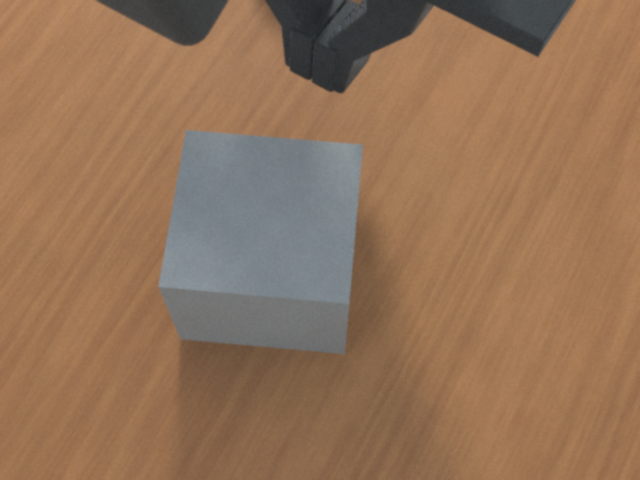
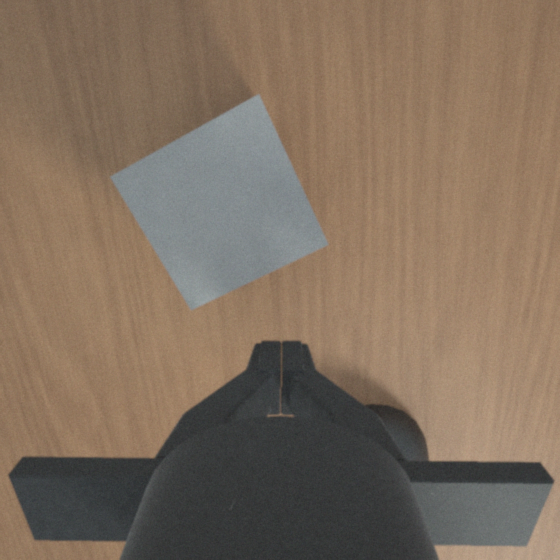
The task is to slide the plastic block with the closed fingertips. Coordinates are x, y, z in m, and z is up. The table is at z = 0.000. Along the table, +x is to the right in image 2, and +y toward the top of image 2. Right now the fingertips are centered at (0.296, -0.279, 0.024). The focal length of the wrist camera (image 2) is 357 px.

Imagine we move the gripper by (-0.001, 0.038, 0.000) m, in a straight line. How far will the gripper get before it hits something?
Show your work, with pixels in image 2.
Path of the gripper's tip: (281, 361) to (279, 270)
Height above the table: 0.024 m to 0.024 m
After 0.031 m, a finger hits the plastic block at (238, 286).
Answer: About 0.031 m
